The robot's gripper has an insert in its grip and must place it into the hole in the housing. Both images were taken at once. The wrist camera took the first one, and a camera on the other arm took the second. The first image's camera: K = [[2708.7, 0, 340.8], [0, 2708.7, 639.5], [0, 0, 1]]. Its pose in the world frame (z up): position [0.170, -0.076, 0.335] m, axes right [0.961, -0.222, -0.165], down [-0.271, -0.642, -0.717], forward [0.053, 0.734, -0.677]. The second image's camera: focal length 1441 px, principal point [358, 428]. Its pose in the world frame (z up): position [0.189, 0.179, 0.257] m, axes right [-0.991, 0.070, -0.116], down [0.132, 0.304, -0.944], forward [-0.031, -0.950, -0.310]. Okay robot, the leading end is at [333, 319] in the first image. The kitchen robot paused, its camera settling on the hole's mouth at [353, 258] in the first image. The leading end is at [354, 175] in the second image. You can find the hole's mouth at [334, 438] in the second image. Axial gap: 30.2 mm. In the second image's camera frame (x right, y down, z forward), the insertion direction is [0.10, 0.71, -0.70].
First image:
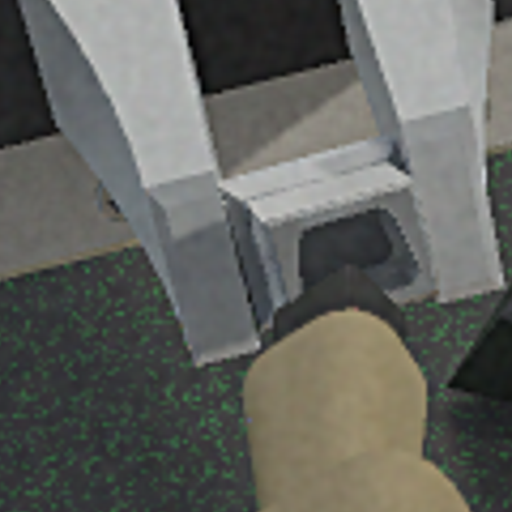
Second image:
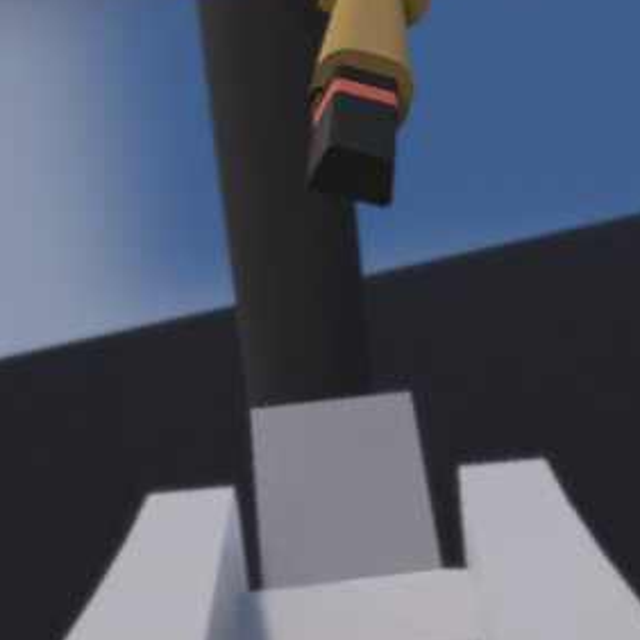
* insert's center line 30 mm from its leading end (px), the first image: [336, 485]
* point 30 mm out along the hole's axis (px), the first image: [407, 309]
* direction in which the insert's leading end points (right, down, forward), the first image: [-0.01, -0.38, 0.92]
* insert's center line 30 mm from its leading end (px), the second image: [366, 30]
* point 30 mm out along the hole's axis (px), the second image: [303, 188]
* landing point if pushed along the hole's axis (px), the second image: [395, 425]
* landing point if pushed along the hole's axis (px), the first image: [290, 266]
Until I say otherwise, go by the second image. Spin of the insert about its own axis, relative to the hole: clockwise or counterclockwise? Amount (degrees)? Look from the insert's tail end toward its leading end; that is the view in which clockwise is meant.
counterclockwise, 19 degrees
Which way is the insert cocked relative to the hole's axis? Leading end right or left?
left
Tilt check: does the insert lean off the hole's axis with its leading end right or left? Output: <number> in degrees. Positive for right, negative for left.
-7
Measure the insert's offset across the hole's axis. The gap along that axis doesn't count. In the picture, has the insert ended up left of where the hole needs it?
No
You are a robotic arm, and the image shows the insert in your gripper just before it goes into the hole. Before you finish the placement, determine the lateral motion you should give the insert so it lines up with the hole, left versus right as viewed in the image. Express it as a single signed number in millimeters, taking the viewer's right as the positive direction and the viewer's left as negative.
-4 mm
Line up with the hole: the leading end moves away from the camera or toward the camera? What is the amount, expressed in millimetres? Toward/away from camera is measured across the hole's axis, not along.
0 mm
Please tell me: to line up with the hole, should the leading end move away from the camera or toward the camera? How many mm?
0 mm
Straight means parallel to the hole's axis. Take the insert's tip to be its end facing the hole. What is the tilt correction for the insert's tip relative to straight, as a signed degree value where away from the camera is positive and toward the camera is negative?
+7°
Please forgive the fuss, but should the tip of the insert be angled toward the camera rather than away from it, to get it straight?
No
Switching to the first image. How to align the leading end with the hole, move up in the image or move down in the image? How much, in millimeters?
up, 1 mm
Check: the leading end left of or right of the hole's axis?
left
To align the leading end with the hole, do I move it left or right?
right
